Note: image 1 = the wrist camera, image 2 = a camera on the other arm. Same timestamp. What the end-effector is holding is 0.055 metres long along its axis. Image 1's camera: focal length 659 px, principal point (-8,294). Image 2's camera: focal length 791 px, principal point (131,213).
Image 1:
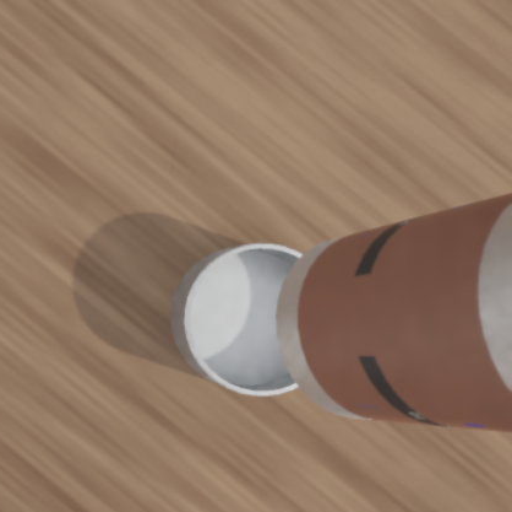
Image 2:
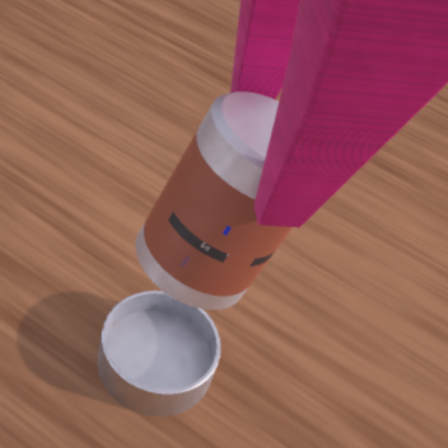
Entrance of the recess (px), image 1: (262,319)
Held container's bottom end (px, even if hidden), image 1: (345,327)
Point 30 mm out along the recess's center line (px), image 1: (312,325)
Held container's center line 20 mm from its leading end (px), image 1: (431,320)
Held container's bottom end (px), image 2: (188,267)
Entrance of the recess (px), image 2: (161,339)
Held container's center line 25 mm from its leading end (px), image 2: (225,209)
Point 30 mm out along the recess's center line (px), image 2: (176,288)
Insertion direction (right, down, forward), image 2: [-0.12, 0.66, 0.75]
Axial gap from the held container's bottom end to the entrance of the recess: 41.1 mm
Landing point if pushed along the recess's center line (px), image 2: (167,338)
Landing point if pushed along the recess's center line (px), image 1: (269,319)
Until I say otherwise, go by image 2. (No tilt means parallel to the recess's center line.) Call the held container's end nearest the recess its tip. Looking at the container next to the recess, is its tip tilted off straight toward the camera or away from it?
Its tip is tilted off toward the camera.
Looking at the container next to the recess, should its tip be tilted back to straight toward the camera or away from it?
Its tip should be tilted back away from the camera.
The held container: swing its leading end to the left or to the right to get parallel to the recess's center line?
Right
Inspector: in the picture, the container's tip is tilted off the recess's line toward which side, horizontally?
Left
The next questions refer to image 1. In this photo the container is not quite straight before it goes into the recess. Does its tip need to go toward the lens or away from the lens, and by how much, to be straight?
Away from the lens, 16°
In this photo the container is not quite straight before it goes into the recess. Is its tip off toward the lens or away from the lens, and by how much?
Toward the lens, 16°
